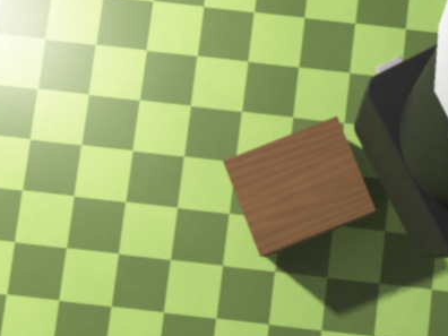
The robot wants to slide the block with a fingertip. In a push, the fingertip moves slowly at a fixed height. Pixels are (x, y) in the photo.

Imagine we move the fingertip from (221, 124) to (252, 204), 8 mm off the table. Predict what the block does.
It slides, and turns counterclockwise by about 35° (seen from above).
